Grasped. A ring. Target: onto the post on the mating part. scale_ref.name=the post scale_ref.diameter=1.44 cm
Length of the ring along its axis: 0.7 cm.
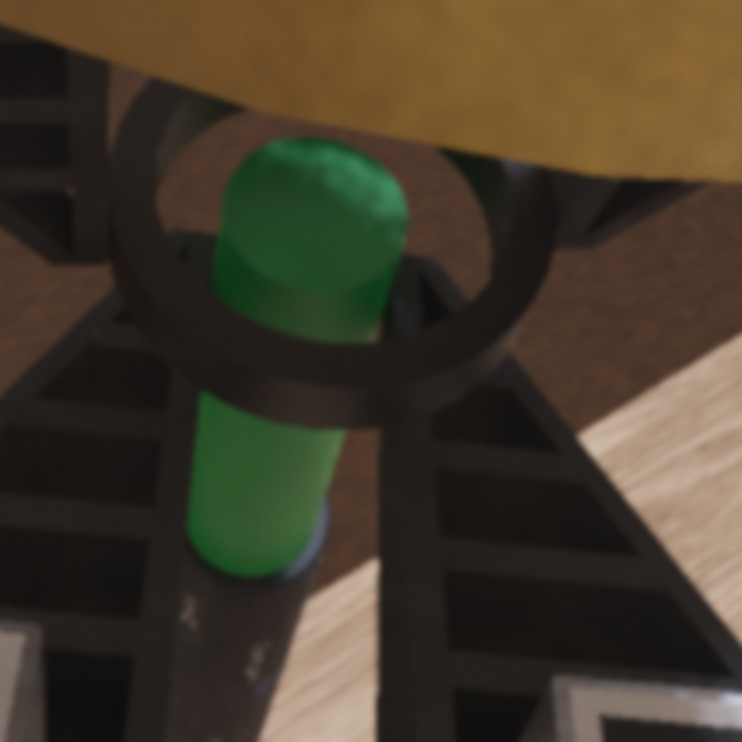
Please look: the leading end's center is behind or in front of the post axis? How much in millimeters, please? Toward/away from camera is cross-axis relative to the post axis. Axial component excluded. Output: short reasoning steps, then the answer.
Leading end at (322, 234), post at (315, 211)
Gap along the axis ≈ 1.6 mm
Pushed straight on, it lands at (319, 246)
Its miss has a component of 32.9 px toward the viewer
Scale that way ≈ 10.83 px/mm
Offset = 32.9 / 10.83 = 3.0 mm
Final answer: 3.0 mm in front
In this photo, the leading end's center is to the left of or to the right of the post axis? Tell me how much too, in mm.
0.9 mm right
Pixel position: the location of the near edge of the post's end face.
(297, 289)
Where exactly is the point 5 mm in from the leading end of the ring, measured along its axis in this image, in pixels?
(331, 196)
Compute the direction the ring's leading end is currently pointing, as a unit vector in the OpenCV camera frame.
[-0.11, 0.61, 0.78]
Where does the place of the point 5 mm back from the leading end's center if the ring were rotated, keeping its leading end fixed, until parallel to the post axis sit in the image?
(331, 196)
